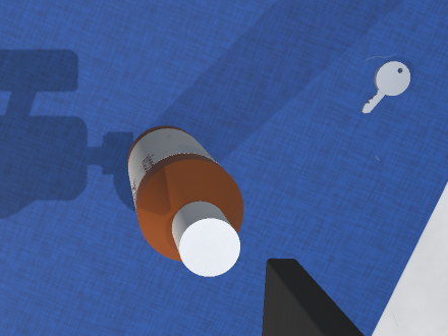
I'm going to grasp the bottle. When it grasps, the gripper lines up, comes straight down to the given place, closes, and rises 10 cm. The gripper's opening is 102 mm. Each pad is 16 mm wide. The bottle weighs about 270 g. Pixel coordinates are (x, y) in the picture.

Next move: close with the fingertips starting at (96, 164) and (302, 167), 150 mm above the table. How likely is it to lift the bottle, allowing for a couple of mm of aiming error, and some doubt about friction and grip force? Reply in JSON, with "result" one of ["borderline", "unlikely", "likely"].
{"result": "unlikely"}
